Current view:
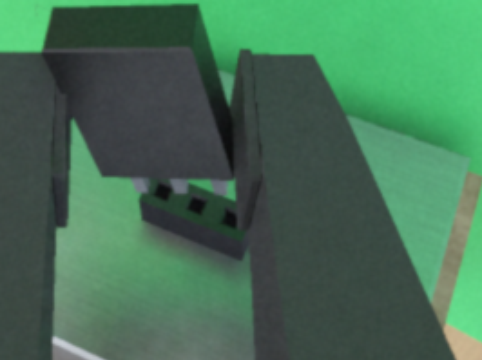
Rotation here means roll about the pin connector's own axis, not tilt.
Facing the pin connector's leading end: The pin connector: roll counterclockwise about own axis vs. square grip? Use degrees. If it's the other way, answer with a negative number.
9
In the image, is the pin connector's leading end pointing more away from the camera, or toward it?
away
